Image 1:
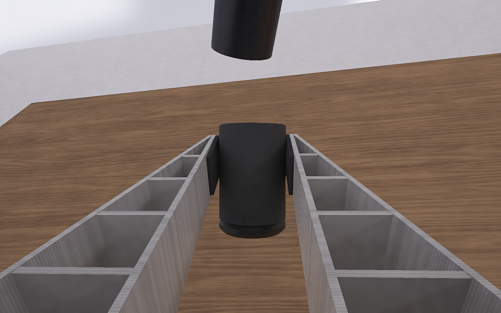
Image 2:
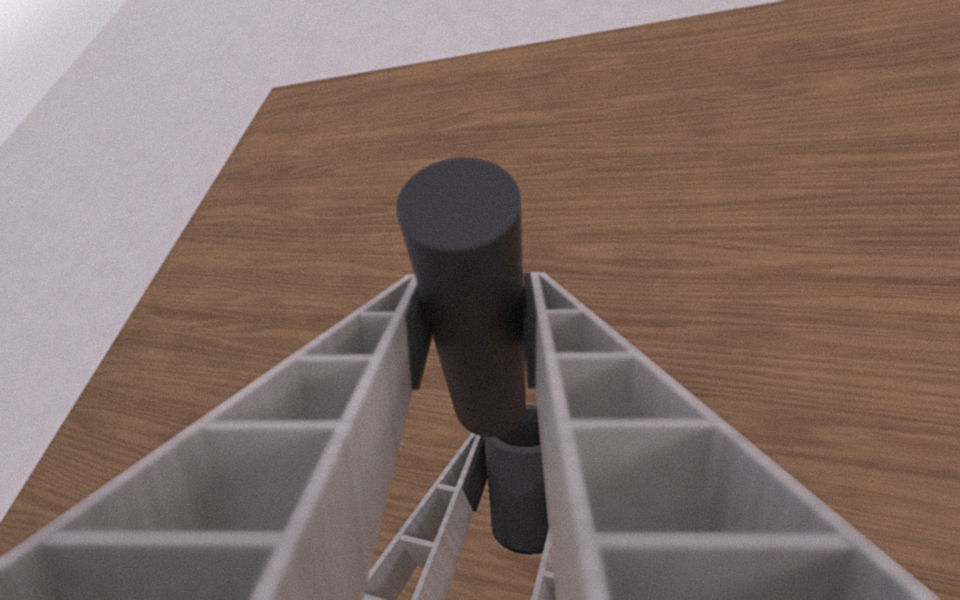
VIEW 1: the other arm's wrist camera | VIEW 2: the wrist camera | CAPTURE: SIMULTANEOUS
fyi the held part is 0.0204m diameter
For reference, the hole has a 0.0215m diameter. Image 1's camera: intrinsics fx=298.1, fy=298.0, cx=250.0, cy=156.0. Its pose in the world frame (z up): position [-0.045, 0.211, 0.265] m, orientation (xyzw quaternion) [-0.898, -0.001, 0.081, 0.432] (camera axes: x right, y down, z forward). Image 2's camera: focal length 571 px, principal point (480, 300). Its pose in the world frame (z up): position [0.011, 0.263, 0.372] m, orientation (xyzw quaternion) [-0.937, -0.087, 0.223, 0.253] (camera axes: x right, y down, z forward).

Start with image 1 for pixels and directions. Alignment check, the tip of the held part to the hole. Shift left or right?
Right
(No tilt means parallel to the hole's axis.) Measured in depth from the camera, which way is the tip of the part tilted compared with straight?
Away from the camera
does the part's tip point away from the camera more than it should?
yes
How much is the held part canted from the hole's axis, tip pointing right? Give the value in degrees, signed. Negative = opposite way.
-9
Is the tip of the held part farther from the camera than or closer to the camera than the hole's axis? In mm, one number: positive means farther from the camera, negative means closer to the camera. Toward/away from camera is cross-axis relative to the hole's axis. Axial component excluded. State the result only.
-22.7
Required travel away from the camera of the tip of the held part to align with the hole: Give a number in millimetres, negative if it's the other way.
22.7
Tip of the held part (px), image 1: (241, 50)
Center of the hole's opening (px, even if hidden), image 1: (252, 125)
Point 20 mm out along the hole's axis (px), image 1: (252, 76)
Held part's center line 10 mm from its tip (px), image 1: (246, 18)
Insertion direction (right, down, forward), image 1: [0.00, 1.00, 0.02]
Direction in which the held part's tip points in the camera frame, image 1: [-0.15, 0.81, 0.56]
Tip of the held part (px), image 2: (489, 402)
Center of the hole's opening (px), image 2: (525, 427)
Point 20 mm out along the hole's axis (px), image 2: (523, 374)
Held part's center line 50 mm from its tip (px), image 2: (474, 307)
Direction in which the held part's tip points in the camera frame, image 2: [0.08, 0.55, 0.83]
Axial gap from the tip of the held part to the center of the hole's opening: 23.2 mm
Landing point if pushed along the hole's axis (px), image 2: (494, 468)
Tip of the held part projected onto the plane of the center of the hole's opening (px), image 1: (241, 119)
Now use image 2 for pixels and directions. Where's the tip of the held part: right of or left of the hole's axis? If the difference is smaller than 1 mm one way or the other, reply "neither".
Left
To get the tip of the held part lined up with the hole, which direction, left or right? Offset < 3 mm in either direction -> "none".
Right
